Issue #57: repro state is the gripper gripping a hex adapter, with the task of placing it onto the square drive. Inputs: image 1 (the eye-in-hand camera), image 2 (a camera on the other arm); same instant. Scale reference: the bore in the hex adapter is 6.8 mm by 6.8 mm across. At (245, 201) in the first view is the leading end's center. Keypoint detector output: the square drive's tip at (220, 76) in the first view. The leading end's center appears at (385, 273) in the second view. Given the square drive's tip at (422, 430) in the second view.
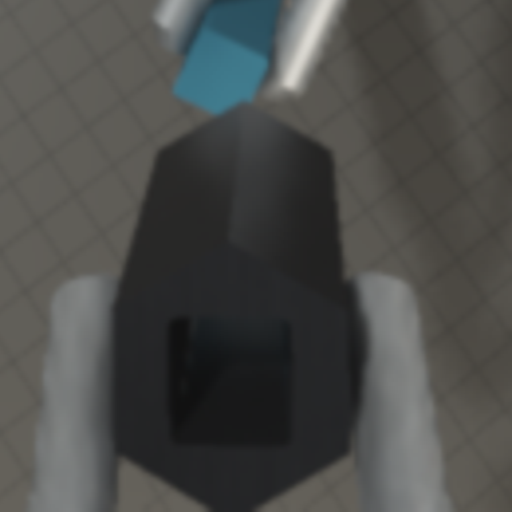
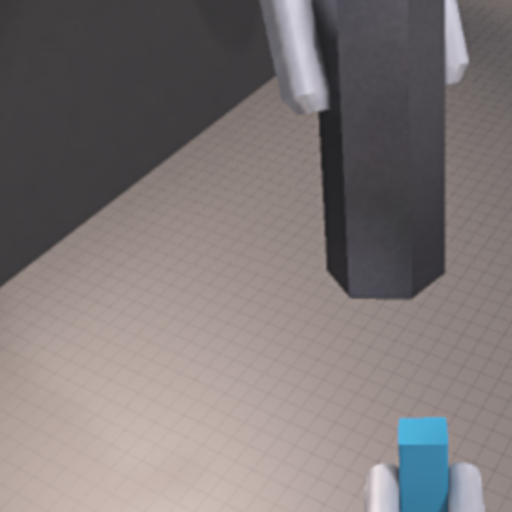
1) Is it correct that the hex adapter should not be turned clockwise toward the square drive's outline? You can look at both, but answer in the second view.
No
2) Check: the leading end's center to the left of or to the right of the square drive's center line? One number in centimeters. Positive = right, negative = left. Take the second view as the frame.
-0.44
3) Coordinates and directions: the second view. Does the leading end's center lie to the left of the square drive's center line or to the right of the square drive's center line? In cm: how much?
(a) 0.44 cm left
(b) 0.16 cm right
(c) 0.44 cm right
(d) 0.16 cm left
a
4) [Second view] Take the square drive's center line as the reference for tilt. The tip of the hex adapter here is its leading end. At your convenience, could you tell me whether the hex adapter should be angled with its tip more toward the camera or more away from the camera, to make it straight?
Toward
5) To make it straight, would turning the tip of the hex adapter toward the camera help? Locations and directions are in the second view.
Yes
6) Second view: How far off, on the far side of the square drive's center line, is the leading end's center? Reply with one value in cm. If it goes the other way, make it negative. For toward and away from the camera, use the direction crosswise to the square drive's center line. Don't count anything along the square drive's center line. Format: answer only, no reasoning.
0.07
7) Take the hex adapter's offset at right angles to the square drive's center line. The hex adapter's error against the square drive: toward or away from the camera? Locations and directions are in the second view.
Away
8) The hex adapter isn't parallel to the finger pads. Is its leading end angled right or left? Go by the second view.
left
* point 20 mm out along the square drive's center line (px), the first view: (196, 159)
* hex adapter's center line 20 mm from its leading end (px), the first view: (238, 285)
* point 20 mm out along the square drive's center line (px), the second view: (421, 286)
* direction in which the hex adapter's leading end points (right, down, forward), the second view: [0.02, 0.93, 0.36]
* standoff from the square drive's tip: 2.15 cm
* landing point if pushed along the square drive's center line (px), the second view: (388, 428)
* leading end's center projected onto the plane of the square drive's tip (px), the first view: (265, 106)
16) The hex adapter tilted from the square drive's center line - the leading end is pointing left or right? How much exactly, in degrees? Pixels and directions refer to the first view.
left, 1.5°
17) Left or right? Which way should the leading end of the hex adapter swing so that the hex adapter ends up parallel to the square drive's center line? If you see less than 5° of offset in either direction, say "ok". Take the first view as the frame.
ok
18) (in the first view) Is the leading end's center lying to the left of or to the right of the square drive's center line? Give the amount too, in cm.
right, 0.42 cm
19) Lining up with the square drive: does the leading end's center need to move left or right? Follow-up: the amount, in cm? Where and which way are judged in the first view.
left, 0.42 cm
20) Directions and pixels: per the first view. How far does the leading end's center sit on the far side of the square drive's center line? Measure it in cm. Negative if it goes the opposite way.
0.15
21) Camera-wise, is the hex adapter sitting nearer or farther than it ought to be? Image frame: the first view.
farther
